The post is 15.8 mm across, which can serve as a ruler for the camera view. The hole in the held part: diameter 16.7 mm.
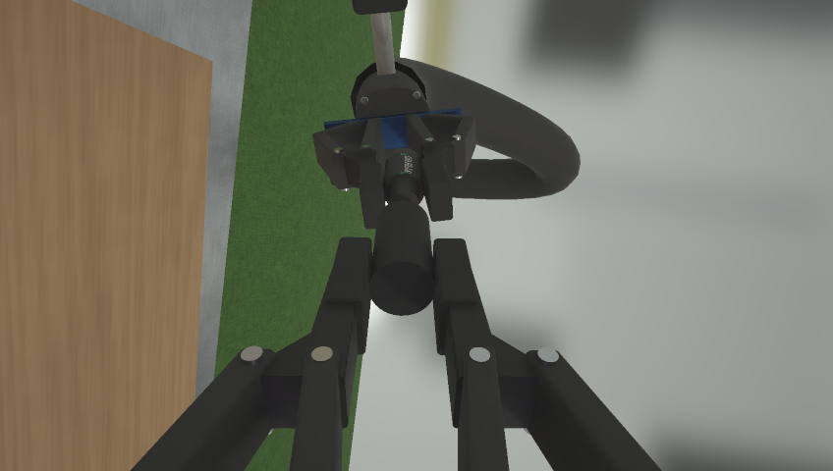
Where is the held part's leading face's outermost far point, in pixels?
[402, 246]
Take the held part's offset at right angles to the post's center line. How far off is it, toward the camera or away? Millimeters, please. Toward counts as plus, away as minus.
+9 mm
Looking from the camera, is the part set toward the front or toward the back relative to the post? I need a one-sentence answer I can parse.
It is set toward the front.
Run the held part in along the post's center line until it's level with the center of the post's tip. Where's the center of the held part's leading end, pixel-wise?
[403, 194]
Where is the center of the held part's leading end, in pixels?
[403, 223]
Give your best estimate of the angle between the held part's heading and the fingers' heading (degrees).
0°
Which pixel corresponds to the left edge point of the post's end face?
[398, 212]
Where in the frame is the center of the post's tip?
[403, 212]
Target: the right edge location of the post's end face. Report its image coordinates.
[408, 213]
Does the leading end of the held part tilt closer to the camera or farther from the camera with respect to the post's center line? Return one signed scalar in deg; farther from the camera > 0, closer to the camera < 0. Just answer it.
0
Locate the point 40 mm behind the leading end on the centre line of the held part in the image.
[402, 284]
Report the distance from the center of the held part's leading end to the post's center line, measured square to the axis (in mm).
9 mm
